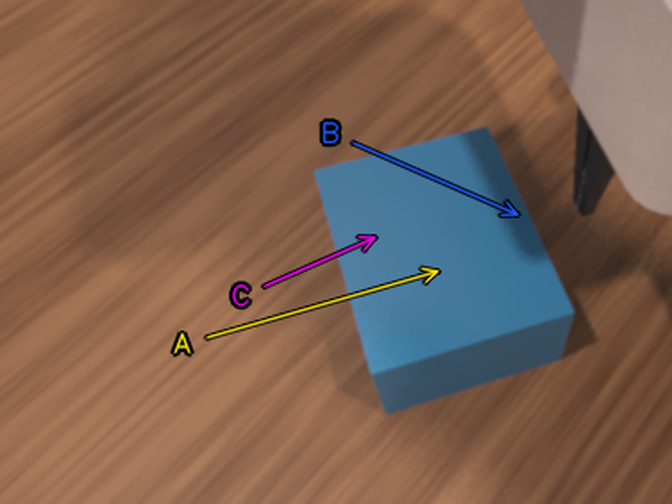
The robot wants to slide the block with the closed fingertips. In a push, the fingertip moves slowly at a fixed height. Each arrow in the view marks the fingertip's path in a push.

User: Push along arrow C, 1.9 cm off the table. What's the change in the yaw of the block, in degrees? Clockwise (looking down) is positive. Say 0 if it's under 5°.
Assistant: 10
